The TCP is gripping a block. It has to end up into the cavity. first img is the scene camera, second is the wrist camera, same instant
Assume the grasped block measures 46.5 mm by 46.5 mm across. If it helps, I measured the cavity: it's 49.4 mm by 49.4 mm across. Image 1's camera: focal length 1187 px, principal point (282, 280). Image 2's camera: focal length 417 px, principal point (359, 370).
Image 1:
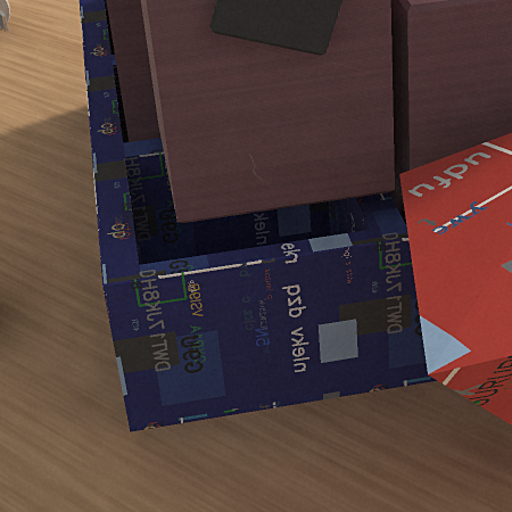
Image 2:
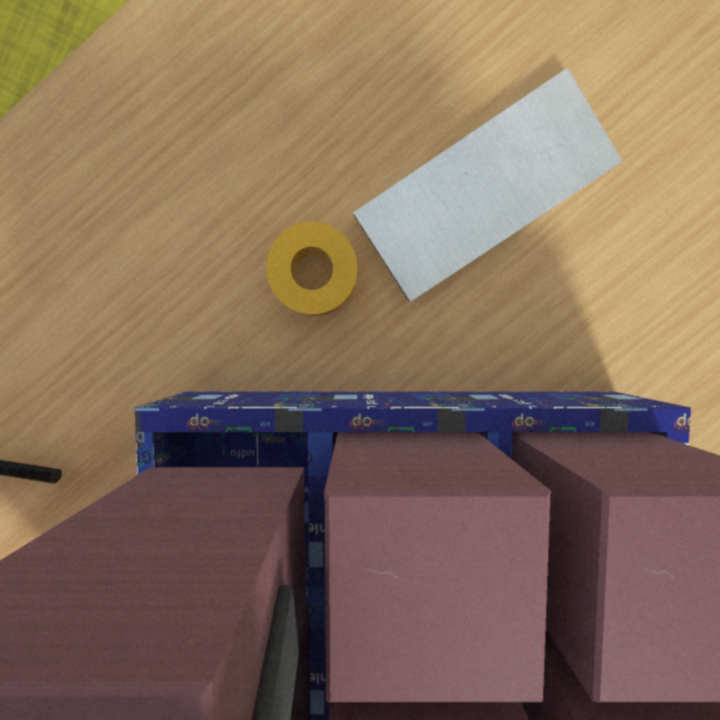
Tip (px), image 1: (269, 159)
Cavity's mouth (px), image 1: (239, 191)
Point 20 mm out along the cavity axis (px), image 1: (231, 111)
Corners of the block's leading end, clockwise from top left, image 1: (163, 130), (344, 104), (389, 192), (182, 223)
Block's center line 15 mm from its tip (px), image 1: (264, 99)
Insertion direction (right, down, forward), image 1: [0.07, 0.83, 0.56]
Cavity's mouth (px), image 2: (231, 507)
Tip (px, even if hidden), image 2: (229, 540)
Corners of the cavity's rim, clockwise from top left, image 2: (152, 432), (307, 432), (309, 581), (158, 581)
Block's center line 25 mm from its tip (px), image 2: (198, 589)
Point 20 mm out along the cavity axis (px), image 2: (209, 537)
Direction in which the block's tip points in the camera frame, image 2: [0.00, -0.08, 1.00]
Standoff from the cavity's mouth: 6.3 mm
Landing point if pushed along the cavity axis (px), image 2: (235, 531)
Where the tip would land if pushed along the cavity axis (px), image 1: (271, 183)

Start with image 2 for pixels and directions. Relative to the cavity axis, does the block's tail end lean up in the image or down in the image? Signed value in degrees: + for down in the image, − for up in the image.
0

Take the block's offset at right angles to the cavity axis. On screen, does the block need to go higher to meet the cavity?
Yes

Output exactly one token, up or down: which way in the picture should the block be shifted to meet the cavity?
up

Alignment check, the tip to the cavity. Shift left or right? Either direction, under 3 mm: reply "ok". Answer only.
ok

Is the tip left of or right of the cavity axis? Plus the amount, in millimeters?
1.1 mm right
